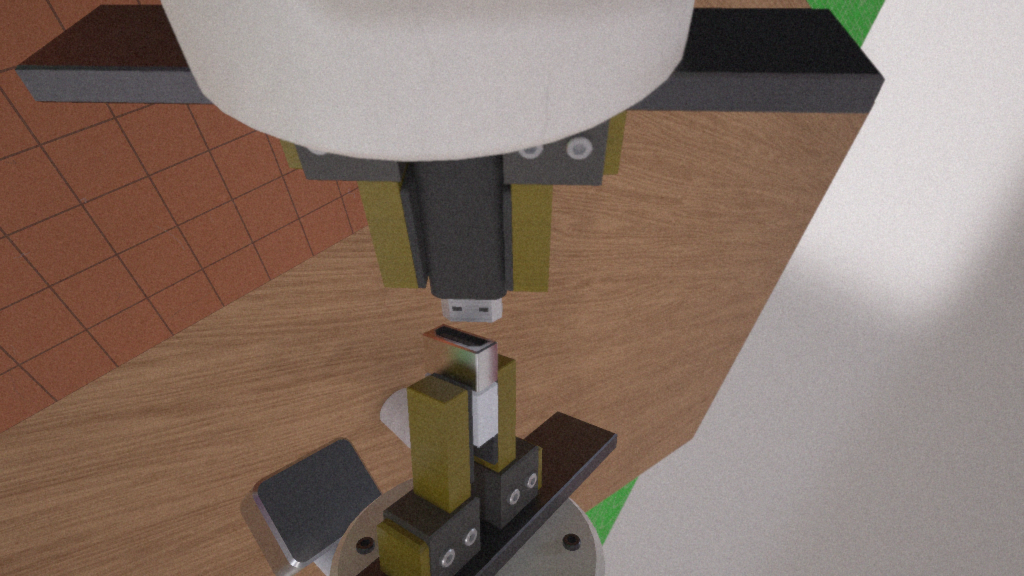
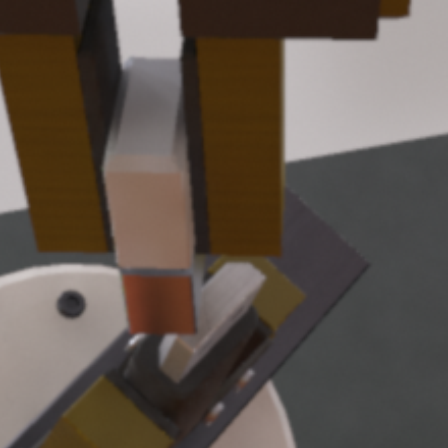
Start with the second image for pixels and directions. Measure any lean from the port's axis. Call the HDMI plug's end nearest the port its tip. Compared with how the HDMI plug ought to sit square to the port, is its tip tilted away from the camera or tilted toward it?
Toward it

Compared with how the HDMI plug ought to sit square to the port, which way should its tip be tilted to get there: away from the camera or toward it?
Away from the camera

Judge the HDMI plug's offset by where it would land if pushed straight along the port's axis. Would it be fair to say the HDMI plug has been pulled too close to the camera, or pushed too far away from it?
pulled

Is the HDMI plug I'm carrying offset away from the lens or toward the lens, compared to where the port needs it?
It's offset toward the lens.

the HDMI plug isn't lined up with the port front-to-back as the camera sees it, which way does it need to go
back, away from the camera

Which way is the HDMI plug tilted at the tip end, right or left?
Right

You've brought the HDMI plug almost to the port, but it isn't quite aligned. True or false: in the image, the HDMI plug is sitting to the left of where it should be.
False
